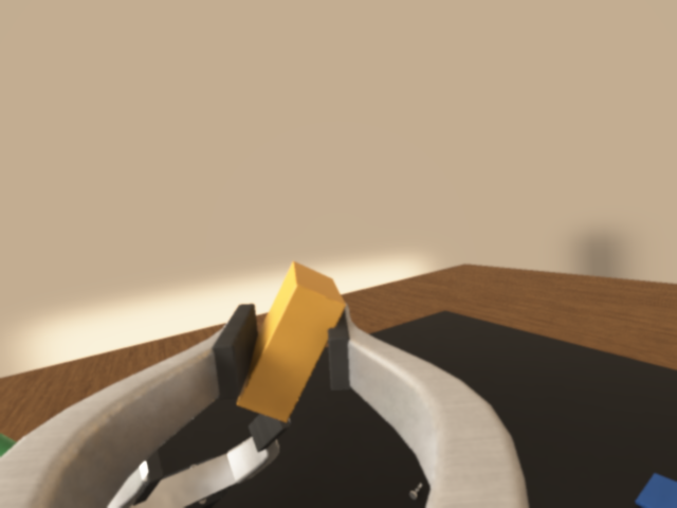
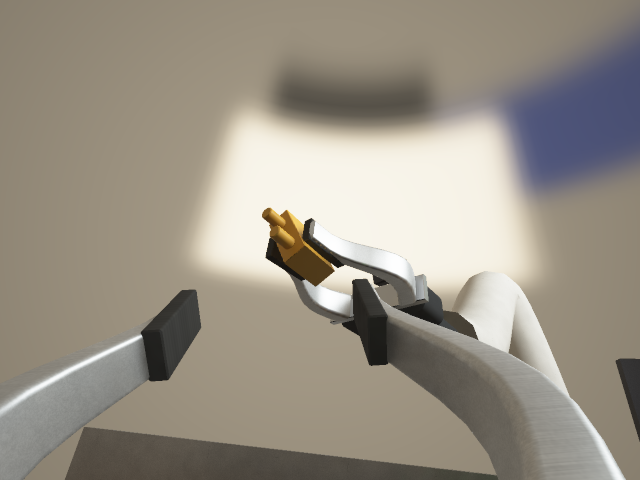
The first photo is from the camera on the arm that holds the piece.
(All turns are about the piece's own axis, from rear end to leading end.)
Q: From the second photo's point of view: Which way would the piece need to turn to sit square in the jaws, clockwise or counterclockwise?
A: Clockwise
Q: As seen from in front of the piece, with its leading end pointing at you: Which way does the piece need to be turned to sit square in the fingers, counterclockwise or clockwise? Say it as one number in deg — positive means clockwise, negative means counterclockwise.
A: 30
